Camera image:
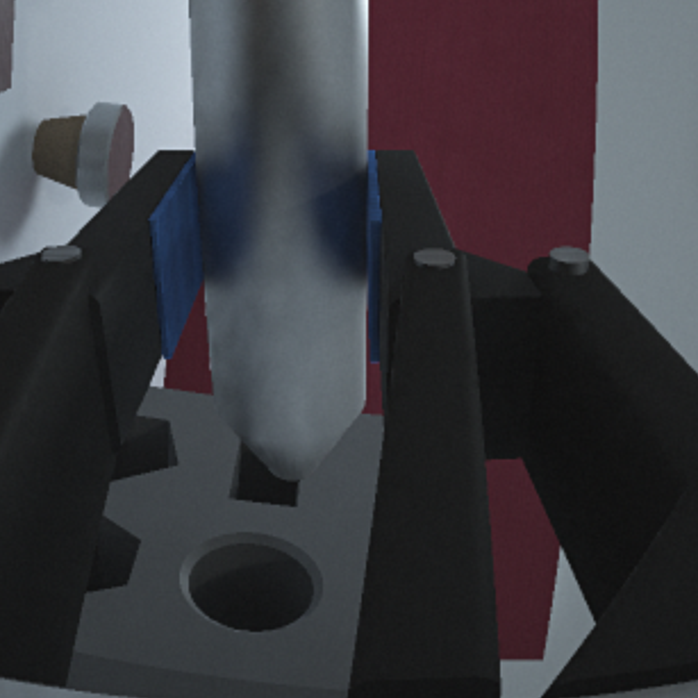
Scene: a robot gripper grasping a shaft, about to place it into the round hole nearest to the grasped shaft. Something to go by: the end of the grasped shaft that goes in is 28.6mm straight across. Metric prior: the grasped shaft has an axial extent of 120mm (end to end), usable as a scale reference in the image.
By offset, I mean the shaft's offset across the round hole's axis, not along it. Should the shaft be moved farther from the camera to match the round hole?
Yes
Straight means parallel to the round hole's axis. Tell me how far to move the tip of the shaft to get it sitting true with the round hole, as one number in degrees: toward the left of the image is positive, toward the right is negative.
7°
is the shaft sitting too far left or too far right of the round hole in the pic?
too far right
